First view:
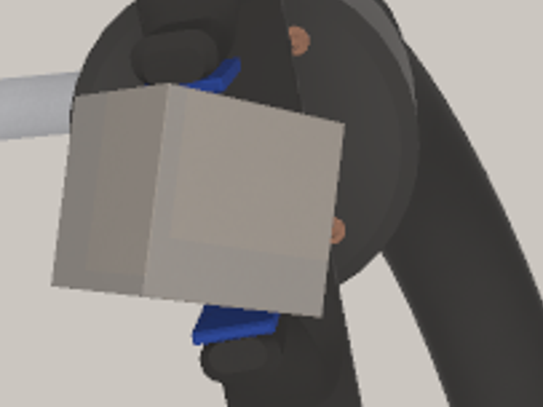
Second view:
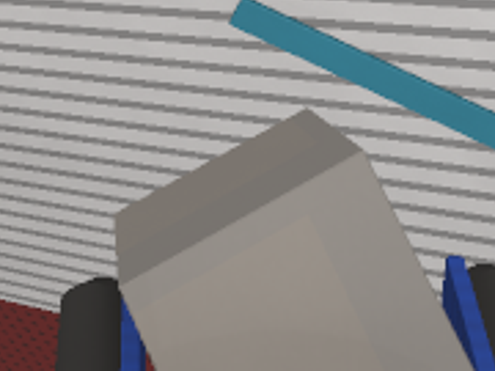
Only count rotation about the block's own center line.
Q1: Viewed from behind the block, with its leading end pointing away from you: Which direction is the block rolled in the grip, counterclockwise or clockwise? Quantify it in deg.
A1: Counterclockwise, 24 degrees
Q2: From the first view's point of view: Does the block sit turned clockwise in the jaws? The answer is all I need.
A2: Yes
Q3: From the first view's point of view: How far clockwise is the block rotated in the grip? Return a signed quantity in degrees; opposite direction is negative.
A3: 24
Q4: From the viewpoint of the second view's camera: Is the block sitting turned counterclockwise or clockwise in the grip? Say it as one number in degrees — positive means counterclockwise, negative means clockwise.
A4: 24
